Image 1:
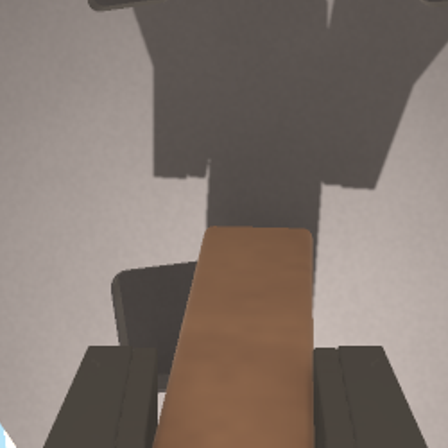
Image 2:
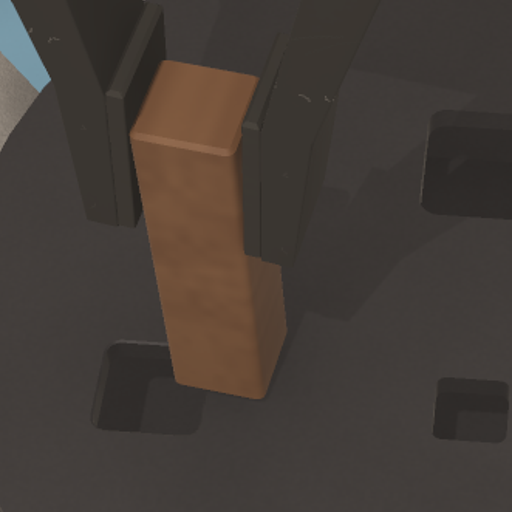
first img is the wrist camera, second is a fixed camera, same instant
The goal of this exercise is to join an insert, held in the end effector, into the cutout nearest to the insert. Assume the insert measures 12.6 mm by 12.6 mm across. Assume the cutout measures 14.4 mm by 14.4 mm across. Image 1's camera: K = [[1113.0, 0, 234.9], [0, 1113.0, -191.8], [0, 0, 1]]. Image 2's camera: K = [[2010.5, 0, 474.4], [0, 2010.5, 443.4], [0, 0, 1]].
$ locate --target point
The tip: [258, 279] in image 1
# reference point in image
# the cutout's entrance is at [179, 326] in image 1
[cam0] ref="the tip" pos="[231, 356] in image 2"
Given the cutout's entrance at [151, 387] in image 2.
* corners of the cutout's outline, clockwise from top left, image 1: [110, 274], [230, 259], [248, 379], [128, 394]
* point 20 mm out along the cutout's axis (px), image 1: [156, 420]
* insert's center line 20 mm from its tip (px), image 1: [249, 366]
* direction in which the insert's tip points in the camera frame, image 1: [0.07, -0.01, 1.00]
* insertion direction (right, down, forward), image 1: [0.07, -0.01, 1.00]
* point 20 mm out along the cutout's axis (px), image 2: [133, 298]
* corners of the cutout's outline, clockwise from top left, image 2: [108, 340], [212, 347], [197, 435], [89, 427]
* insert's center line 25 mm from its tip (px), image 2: [215, 241]
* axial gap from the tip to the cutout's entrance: 1.3 mm
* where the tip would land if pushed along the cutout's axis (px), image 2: [232, 362]
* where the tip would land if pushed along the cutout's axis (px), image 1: [258, 274]

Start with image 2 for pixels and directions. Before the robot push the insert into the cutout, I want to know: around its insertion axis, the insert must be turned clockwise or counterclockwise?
Counterclockwise

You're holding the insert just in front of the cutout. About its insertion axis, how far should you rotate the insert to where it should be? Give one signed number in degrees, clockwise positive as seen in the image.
-9°

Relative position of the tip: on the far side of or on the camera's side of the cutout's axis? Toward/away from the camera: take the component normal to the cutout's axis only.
far side

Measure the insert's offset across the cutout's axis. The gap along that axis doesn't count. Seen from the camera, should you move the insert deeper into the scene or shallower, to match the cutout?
Shallower

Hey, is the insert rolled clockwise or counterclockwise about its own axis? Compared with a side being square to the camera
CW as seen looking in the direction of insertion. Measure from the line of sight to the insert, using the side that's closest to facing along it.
clockwise
